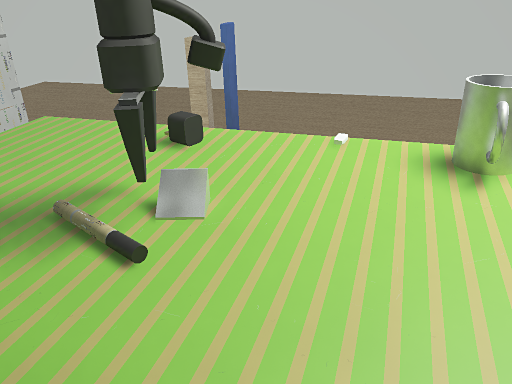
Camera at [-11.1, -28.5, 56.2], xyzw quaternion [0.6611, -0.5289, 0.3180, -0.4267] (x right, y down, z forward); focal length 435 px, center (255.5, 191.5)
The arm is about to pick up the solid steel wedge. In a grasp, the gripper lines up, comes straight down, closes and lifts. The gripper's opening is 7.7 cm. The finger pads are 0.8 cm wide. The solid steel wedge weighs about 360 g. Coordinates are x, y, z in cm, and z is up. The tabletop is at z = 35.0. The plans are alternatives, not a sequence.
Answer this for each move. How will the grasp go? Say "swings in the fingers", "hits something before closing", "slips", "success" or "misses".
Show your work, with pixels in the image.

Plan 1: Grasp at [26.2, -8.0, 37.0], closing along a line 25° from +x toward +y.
Open fingertips: [156, 175] and [156, 206]
Their height above the table: 2.0 cm
Way in: clear.
The fingers overlap it by 0.5 cm from their tips.
They meet a corner or a slope.
That's too steep for friction to hold.
Answer: slips

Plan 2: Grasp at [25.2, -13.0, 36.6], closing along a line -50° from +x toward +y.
Open fingertips: [160, 210] and [233, 192]
Their height above the table: 1.6 cm
Way in: clear.
Between the pads: nothing. They close 0.1 cm short of it.
Answer: misses
